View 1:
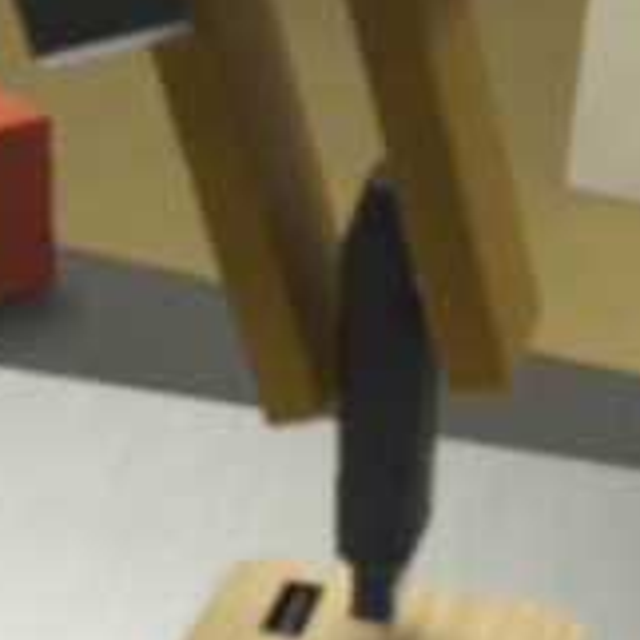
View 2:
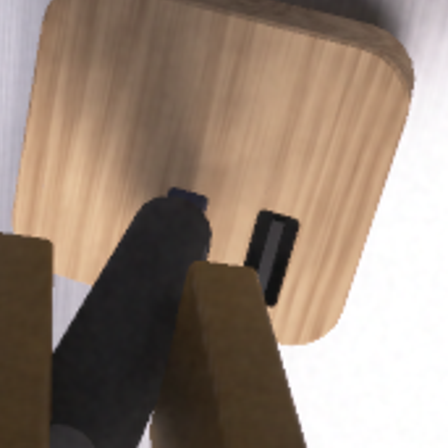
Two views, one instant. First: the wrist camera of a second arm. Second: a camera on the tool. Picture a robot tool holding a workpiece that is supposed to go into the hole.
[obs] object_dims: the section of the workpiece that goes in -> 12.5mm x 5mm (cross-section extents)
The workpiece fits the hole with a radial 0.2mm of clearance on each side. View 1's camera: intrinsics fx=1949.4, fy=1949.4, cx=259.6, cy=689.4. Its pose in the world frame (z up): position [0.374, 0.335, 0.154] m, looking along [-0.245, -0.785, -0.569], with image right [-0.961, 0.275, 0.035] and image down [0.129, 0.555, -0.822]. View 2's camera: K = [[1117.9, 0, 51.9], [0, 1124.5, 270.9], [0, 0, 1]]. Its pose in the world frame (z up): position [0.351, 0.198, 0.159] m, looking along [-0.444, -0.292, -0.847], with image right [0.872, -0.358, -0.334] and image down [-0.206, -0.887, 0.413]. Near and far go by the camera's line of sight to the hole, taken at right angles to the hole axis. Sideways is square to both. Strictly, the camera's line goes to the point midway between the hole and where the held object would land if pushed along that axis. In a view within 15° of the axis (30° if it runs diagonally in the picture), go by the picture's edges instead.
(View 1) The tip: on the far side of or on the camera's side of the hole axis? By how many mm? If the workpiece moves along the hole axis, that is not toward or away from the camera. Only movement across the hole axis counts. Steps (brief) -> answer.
View 1: tip at [380, 597], hole at [293, 608]
View 2: tip at [179, 236], hole at [267, 259]
Let g be the gap along the axis, d the offset away from view 1's camera, and s the offset to the right in view 1
s ≈ 10.1 mm
In view 1 it looks 1.7 mm out along the axis: 0.85 g + 0.53 d - 0.01 s = 1.7
In view 2 it looks 1.4 mm out along the axis: 0.44 g + 0.85 d + 0.28 s = 1.4
Solving: g = 4.7 mm, d = -4.1 mm
Answer: Camera's side, 4.1 mm
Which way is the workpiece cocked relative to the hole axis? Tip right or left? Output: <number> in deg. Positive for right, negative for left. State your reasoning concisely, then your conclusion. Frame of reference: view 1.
Tip at [380, 597]
30 mm back along its center line: [391, 354]
If it were straight, that would be at [400, 358]
The difference has a component of 9.6 px left
At about 9.41 px/mm, that's 9.6 / 9.41 = 1.0 mm
Its rear end leans asin(1.0 / 30) = 2° that way, so its tip points right
Answer: 2
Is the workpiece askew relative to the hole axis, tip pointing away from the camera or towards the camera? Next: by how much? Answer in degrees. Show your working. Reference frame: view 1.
If it were straight, the workpiece would be seen about 58° from end-on
It's seen about 60° from end-on
Its rear end leans 60 - 58 = 2° away from the camera, so its tip points towards the camera
Answer: Towards, 2 degrees
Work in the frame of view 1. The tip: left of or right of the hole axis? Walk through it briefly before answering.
Tip at [380, 597], hole at [293, 608]
Gap along the axis ≈ 4.8 mm
Pushed straight in, it lands at [378, 632]
Its miss has a component of 86.5 px right
Scale that way ≈ 8.52 px/mm
Offset = 86.5 / 8.52 = 10.2 mm
Answer: Right
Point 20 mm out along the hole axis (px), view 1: [300, 457]
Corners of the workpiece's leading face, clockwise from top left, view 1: [371, 568], [413, 574], [390, 627], [346, 621]
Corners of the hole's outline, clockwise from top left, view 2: [259, 207], [301, 220], [275, 309], [234, 296]
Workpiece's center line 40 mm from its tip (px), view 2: [90, 414]
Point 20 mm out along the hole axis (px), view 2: [236, 333]
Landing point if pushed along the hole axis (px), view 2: [188, 221]
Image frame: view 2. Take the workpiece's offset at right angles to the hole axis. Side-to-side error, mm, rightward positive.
-11.0 mm
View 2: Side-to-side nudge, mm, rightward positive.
11.0 mm
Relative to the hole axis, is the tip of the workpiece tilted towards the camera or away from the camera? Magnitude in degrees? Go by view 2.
0 degrees
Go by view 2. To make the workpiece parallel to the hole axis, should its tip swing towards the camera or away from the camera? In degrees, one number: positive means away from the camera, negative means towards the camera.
0
